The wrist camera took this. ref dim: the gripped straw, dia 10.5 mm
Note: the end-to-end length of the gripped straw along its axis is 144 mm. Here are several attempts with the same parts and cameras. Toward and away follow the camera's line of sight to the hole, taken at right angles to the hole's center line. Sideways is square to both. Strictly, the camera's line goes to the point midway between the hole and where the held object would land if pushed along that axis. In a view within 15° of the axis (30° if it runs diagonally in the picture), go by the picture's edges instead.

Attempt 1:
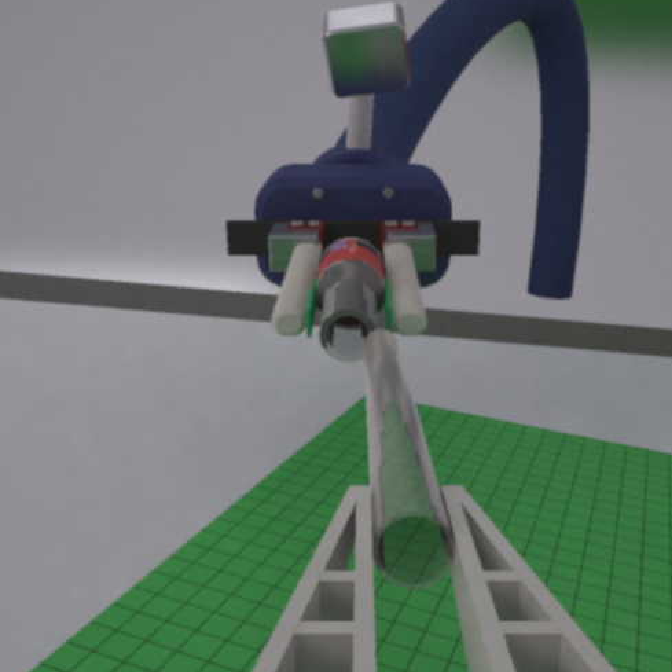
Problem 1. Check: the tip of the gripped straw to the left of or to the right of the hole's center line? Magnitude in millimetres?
10.2 mm right

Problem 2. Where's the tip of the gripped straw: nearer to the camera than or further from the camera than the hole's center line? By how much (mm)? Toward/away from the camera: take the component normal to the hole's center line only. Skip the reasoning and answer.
0.4 mm further

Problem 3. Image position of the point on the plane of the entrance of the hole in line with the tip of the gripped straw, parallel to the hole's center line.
(380, 336)

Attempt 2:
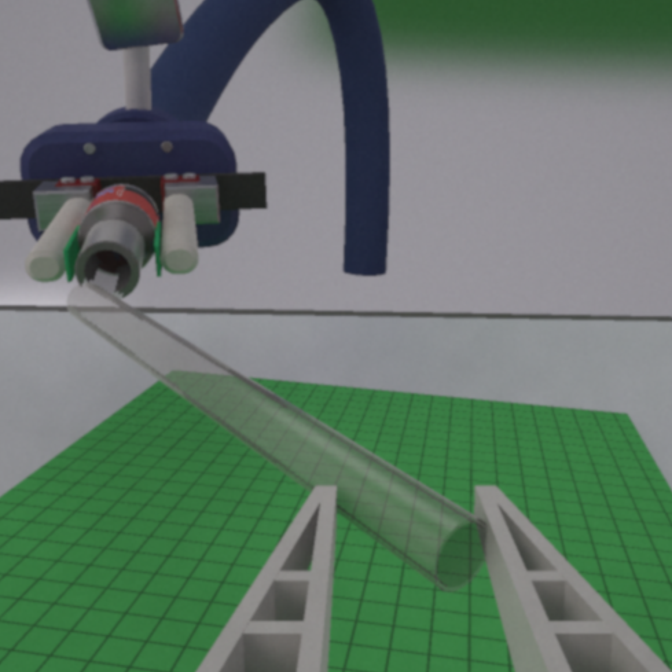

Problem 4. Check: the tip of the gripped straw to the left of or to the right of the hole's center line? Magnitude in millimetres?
2.9 mm left

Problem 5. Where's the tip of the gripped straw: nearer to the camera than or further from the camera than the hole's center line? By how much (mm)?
3.6 mm further

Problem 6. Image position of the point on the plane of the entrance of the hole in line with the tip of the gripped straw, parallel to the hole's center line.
(94, 279)
